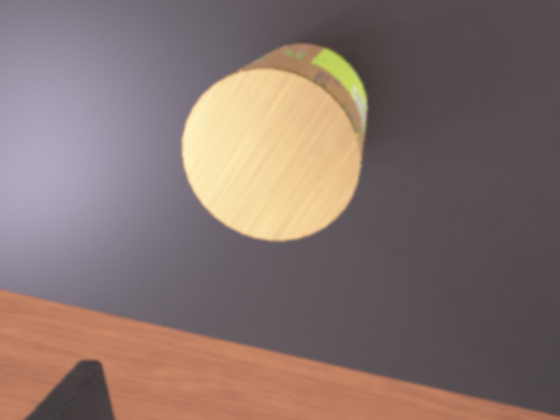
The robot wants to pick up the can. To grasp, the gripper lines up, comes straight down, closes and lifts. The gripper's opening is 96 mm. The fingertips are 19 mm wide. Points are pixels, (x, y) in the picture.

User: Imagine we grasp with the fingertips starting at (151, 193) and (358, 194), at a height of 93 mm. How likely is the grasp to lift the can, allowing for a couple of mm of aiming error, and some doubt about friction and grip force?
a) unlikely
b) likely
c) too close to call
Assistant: c
